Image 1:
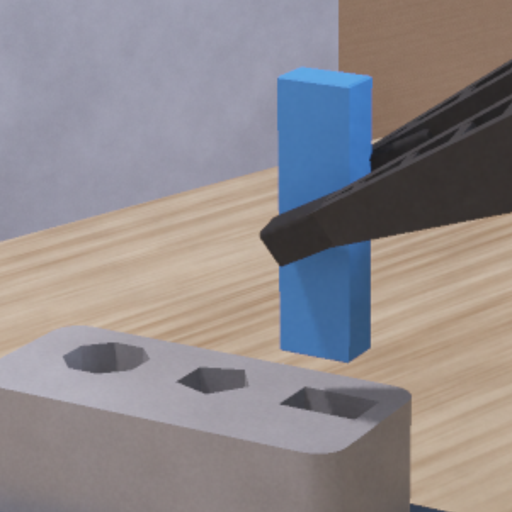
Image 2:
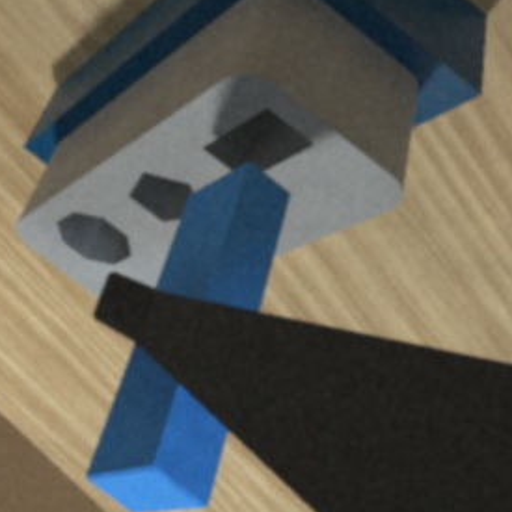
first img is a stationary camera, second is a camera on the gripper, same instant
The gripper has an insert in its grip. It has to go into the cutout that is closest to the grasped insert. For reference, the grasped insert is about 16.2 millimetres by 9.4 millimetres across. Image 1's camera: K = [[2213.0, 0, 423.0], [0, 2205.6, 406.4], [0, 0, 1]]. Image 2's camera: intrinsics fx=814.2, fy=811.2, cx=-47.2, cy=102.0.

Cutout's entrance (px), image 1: [329, 402]
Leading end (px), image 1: [325, 350]
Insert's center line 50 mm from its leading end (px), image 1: [324, 116]
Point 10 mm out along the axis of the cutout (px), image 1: [329, 358]
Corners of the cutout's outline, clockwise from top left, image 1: [278, 404], [304, 386], [380, 401], [354, 419]
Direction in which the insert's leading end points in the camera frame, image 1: [-0.01, 0.93, 0.38]
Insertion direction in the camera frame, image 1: [-0.01, 0.92, 0.38]
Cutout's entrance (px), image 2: [255, 146]
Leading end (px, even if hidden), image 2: [238, 192]
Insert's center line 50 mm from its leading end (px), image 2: [159, 440]
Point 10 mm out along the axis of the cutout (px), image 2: [244, 184]
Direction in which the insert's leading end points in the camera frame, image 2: [0.44, -0.66, 0.61]
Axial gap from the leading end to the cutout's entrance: 1.16 cm
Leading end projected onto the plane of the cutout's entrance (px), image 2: [252, 148]
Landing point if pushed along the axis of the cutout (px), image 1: [325, 402]
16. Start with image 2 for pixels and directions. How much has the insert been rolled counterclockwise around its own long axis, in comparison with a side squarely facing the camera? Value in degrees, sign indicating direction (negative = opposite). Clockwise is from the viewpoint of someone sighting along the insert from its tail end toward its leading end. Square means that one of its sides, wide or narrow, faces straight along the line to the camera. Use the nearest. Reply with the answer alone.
-31.2
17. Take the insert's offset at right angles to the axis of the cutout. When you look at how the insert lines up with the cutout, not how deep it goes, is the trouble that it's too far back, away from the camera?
Yes
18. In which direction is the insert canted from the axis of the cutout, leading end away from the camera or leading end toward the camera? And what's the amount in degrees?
Away, 0.1 deg
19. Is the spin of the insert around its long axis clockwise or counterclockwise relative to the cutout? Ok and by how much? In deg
0.0 deg
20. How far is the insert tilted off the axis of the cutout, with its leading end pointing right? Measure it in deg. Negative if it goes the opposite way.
0.2
